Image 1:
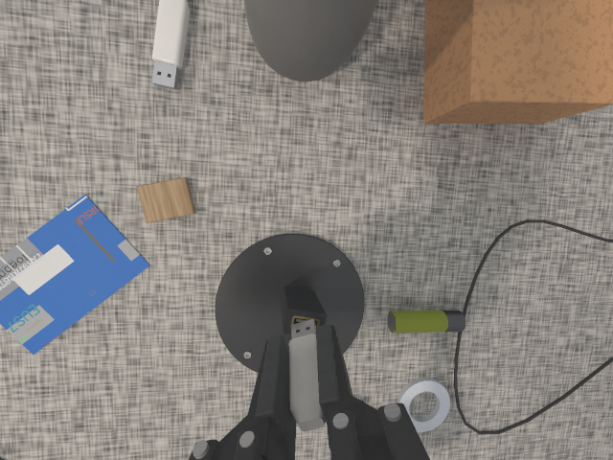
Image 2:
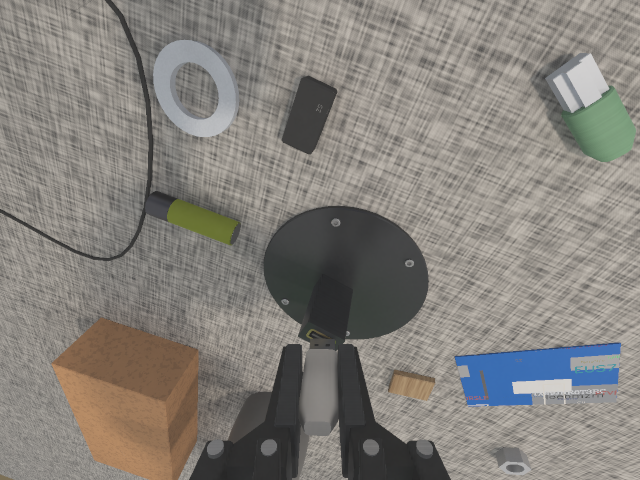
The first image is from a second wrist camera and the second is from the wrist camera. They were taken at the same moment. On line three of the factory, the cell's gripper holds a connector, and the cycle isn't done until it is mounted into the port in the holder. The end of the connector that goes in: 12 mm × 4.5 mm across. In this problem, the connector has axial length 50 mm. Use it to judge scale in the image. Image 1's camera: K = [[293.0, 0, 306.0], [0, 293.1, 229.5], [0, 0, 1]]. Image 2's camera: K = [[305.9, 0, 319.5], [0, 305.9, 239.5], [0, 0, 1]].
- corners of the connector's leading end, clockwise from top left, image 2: (310, 338), (334, 338), (334, 346), (310, 346)
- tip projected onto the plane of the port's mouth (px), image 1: (303, 323)
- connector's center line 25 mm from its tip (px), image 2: (320, 377)
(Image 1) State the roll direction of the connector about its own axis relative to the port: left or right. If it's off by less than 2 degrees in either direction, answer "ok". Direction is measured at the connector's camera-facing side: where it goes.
left
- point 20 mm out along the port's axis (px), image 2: (312, 374)
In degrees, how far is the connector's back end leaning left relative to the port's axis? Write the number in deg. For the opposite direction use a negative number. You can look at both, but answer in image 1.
9
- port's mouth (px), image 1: (305, 323)
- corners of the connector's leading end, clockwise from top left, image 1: (290, 324), (313, 318), (315, 324), (293, 330)
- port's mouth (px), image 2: (321, 338)
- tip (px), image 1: (303, 324)
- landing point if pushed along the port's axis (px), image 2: (323, 339)
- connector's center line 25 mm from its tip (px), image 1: (306, 365)
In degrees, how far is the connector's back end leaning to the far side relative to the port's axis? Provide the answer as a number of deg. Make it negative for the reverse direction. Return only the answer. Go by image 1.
17
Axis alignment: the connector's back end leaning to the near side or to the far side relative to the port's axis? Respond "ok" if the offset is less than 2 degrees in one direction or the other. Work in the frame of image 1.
far side
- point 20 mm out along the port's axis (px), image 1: (311, 342)
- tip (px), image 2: (322, 342)
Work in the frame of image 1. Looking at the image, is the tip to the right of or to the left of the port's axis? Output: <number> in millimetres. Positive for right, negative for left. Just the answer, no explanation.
-1.1
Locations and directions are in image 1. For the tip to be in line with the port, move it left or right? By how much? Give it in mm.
1.1 mm right
